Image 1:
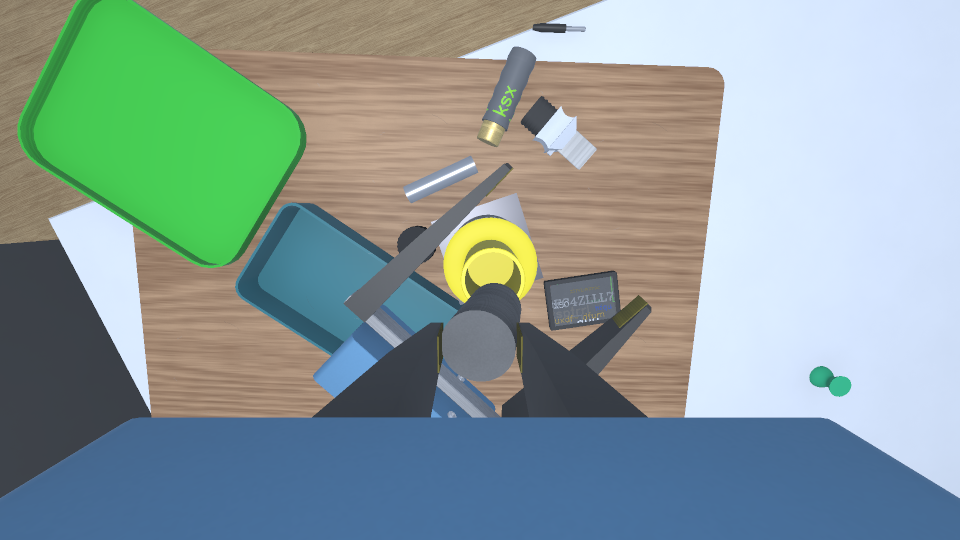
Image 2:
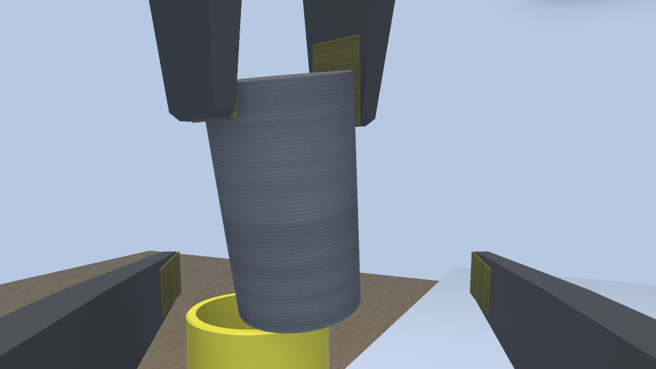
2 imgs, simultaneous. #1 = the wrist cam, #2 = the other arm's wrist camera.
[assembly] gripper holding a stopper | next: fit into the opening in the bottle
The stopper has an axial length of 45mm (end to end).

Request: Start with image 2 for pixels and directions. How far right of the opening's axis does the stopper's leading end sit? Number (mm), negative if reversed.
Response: 9
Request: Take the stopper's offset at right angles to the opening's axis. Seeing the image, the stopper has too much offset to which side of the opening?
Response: The right
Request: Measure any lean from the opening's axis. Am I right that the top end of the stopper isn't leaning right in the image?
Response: Yes
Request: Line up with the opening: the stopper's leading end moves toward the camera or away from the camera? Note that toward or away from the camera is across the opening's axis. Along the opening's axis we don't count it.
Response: Away
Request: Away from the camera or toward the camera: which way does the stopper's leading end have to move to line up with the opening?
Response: Away
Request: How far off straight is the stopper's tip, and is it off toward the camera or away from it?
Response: 10°, away from the camera
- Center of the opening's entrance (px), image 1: [493, 280]
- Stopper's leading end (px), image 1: [495, 308]
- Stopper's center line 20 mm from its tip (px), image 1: [488, 322]
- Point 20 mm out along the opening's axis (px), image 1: [494, 288]
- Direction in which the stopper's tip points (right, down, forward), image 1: [0.18, -0.22, 0.96]
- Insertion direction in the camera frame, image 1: [0.00, -0.16, 0.99]
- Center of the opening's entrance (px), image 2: [258, 309]
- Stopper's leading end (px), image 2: [299, 302]
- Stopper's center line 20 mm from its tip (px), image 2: [290, 208]
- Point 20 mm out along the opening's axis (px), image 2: [257, 219]
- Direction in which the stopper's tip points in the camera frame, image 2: [0.08, 0.97, 0.23]
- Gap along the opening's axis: 4 mm
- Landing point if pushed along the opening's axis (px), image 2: [300, 321]
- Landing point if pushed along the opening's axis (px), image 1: [494, 306]
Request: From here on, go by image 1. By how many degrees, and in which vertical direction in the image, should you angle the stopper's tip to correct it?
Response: 4° down
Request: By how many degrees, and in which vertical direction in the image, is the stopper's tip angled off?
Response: 4° up
